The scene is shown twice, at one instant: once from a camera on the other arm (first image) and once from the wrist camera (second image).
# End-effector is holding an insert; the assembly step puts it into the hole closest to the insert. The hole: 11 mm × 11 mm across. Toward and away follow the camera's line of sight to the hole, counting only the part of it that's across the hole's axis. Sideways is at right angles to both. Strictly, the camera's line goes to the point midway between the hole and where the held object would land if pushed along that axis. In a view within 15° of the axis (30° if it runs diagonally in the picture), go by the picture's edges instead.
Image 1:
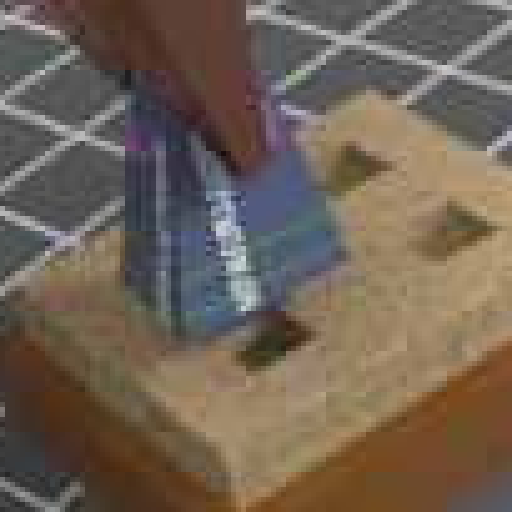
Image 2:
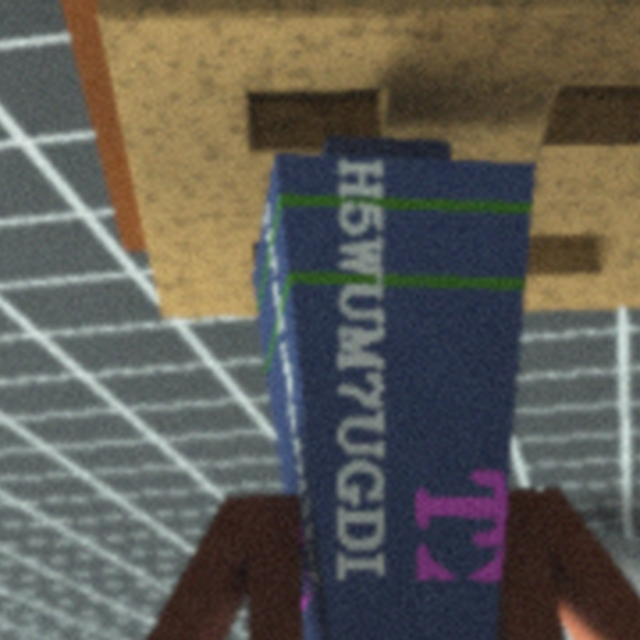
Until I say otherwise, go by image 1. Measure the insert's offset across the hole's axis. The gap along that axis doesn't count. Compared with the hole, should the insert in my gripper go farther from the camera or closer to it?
It should go closer to the camera.

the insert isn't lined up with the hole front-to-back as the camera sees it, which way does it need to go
forward, toward the camera

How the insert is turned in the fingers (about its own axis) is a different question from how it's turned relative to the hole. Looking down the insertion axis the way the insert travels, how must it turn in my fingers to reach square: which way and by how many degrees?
Counterclockwise, 5 degrees

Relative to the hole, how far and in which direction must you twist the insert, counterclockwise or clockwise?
Twist it 5° counterclockwise.

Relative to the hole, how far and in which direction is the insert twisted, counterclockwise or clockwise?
It's twisted 5° clockwise.

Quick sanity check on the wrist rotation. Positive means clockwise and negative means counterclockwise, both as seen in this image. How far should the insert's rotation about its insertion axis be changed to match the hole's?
-5°

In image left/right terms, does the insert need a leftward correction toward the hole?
No

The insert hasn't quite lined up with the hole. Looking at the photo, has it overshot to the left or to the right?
It has overshot to the left.
